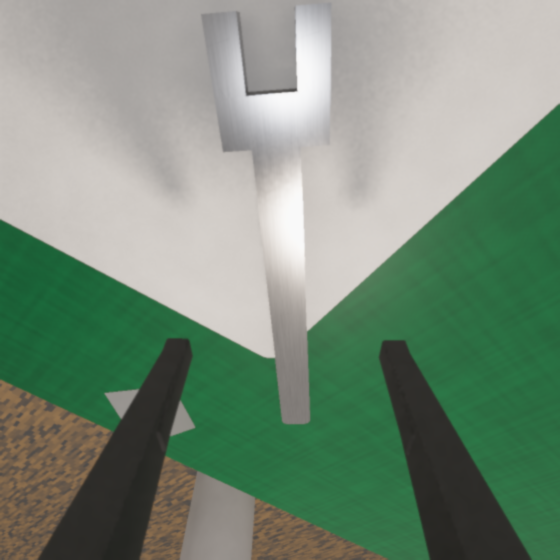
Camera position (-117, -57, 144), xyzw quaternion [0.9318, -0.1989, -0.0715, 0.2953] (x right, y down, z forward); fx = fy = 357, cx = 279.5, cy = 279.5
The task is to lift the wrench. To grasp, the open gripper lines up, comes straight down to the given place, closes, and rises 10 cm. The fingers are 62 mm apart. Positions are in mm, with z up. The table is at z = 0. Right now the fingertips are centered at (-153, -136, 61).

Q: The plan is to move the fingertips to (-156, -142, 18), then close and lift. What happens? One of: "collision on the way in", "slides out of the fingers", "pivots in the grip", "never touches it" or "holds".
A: never touches it

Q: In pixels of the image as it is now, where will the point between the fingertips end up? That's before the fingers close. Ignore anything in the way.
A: (283, 287)

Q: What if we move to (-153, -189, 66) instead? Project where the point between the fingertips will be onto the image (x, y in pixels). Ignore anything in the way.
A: (339, 443)

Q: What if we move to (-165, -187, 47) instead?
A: (305, 405)

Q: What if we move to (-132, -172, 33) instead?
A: (364, 340)

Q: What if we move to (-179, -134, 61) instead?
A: (212, 364)

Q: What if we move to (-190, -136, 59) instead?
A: (191, 371)

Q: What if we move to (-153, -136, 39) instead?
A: (285, 305)

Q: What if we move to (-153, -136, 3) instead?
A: (285, 255)
